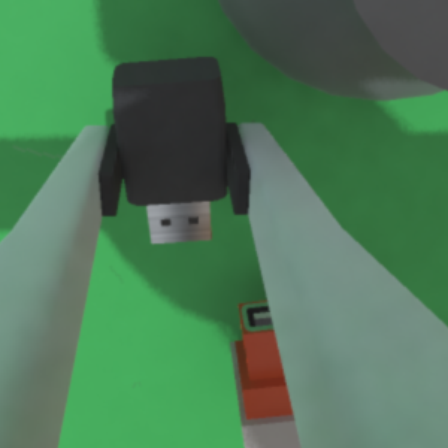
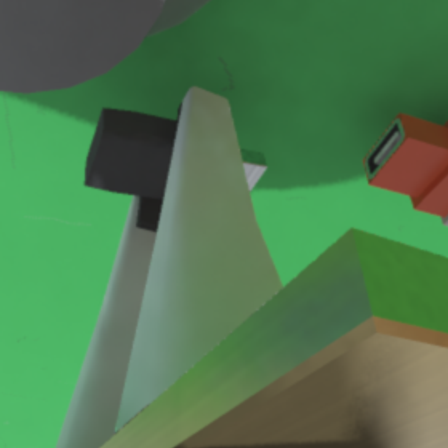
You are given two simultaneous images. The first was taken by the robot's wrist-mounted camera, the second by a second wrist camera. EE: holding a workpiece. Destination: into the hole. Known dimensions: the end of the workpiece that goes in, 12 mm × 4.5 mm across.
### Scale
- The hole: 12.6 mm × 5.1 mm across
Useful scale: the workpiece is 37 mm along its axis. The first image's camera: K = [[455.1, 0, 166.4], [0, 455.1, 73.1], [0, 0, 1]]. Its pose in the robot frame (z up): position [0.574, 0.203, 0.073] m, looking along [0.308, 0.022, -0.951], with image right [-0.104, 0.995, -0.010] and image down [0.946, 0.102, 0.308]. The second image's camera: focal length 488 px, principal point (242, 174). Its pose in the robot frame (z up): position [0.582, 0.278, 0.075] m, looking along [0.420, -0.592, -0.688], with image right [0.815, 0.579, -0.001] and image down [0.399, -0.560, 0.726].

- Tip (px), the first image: (181, 233)
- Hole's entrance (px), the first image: (276, 314)
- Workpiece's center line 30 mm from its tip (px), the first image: (169, 106)
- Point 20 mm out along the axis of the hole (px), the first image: (268, 237)
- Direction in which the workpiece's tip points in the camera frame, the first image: [0.08, 0.88, 0.47]
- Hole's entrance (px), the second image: (383, 149)
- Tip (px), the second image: (254, 176)
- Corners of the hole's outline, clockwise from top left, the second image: (397, 122), (402, 137), (370, 175), (367, 160)
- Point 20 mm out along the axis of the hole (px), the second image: (302, 125)
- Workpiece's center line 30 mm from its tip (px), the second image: (127, 153)
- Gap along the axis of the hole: 24 mm
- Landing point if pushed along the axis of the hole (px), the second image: (346, 199)
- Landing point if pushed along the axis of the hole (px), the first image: (197, 327)
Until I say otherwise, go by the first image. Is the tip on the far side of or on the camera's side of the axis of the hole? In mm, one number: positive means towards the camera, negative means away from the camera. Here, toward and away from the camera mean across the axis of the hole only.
1
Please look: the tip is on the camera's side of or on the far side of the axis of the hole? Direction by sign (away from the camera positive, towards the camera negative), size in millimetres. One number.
-1
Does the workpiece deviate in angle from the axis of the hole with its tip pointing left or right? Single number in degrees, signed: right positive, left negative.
-5
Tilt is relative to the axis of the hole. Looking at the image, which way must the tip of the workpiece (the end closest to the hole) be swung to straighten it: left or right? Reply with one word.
right
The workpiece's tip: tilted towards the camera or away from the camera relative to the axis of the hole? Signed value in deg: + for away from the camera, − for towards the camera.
10
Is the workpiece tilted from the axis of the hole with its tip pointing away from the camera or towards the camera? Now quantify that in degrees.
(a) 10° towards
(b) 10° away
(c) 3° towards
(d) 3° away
b
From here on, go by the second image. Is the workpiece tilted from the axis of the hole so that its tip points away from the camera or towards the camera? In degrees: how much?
Away, 11°
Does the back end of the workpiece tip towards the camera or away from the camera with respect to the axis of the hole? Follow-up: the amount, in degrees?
Towards, 11°
